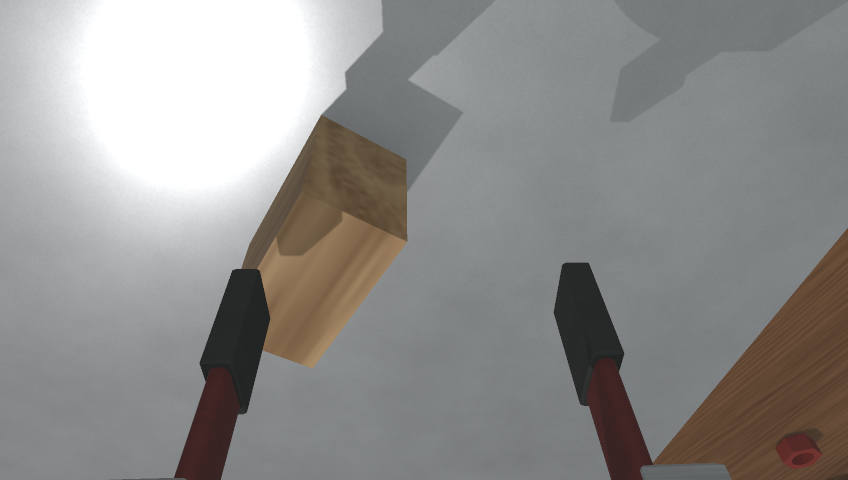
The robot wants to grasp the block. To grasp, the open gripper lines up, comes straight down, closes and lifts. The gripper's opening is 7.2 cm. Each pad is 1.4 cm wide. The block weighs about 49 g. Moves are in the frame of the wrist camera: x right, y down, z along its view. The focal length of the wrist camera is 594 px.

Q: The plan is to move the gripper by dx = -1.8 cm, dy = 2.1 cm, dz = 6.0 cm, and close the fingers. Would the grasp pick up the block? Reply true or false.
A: false

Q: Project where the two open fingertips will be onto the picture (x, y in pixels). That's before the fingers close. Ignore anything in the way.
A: (258, 338) and (466, 333)
